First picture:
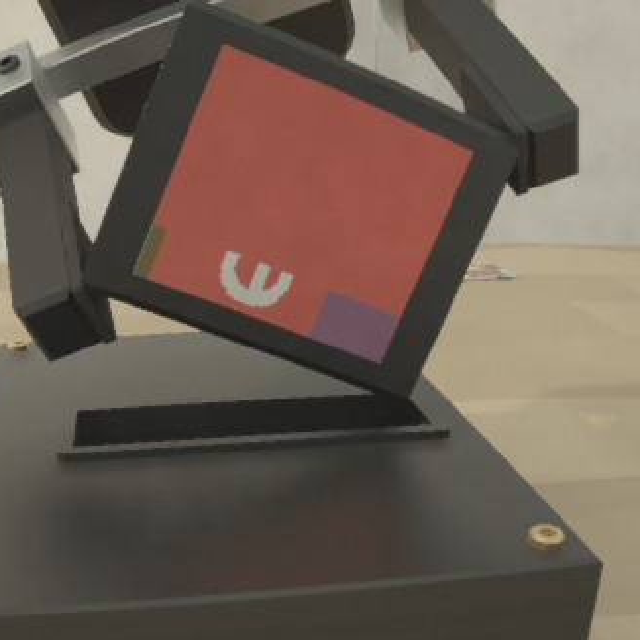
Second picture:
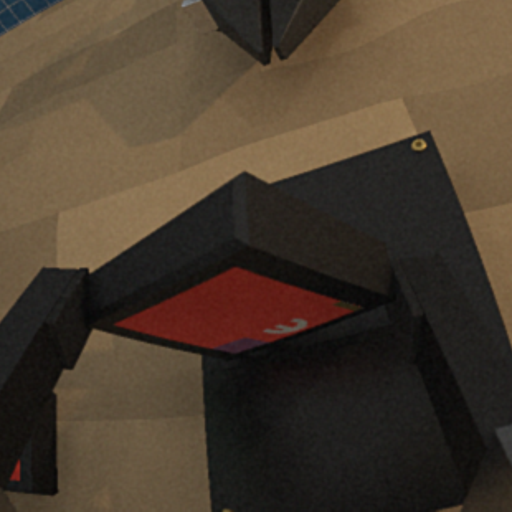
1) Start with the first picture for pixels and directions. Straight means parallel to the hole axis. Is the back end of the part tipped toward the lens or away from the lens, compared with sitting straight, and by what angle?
Away from the lens, 3°
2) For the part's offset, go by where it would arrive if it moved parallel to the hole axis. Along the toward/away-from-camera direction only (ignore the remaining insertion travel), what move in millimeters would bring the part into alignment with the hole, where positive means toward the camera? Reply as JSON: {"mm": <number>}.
{"mm": 2.5}
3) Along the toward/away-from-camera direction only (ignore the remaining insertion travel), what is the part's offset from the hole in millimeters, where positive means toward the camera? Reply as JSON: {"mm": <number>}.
{"mm": -2.5}
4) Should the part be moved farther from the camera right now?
No
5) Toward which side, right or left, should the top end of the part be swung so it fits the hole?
left
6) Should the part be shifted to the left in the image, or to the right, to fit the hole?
It should be shifted to the right.
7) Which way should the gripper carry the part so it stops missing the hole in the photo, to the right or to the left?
It should carry it to the right.
